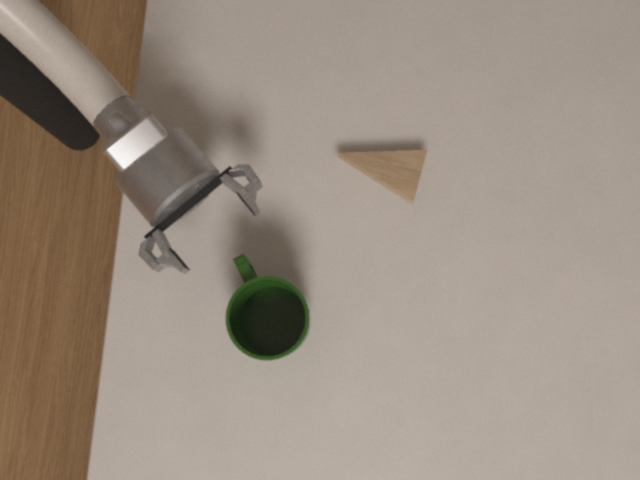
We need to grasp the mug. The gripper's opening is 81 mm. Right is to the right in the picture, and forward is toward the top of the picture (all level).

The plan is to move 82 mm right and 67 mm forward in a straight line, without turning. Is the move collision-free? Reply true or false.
true
